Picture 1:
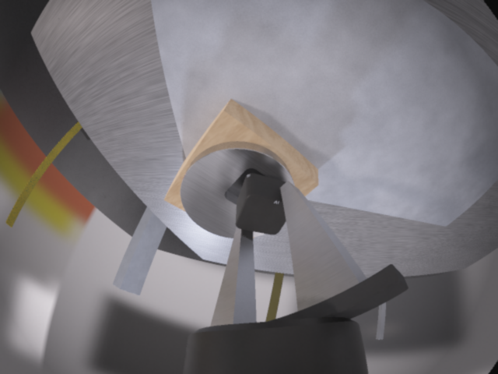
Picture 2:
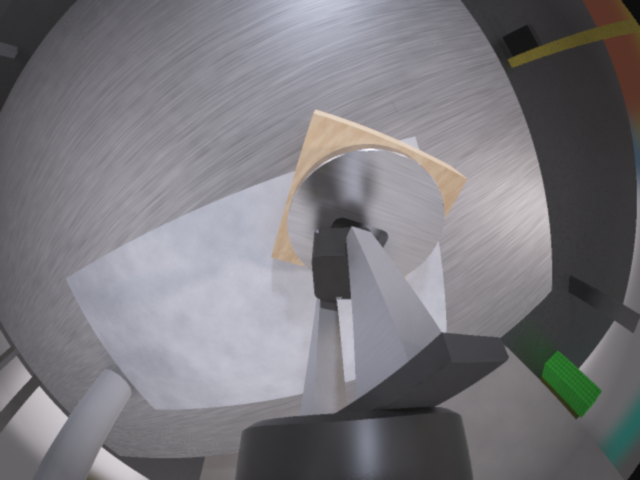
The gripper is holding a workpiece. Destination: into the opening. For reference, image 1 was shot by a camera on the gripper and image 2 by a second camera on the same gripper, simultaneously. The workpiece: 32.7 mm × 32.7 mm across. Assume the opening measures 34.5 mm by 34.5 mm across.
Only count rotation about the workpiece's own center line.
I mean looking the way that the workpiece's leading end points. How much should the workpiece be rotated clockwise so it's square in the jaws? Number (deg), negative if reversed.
21
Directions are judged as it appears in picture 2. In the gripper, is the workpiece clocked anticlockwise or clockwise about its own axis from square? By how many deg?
Anticlockwise, 21°
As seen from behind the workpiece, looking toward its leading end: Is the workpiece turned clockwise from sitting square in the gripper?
No
